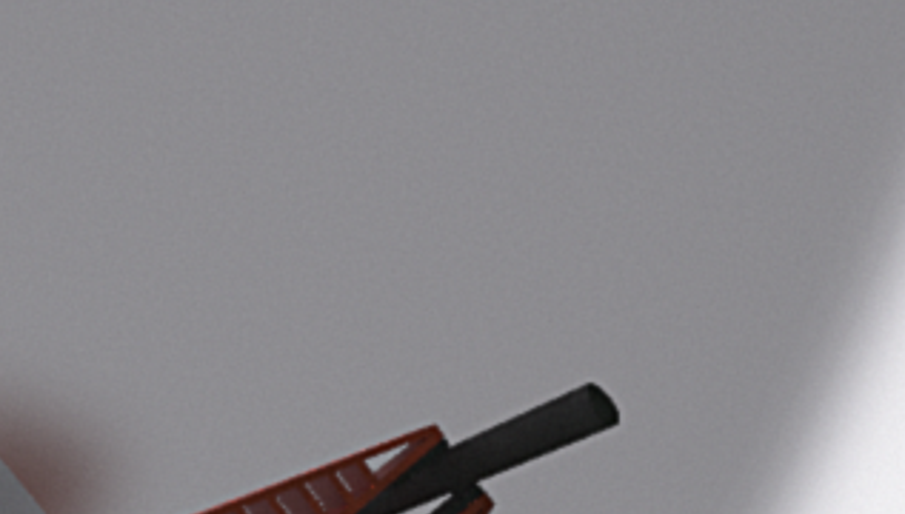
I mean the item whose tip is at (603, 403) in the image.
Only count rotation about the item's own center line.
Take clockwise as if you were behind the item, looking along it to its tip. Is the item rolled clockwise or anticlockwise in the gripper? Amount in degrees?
8 degrees clockwise

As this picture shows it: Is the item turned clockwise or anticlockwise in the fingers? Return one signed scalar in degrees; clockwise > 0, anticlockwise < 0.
-8
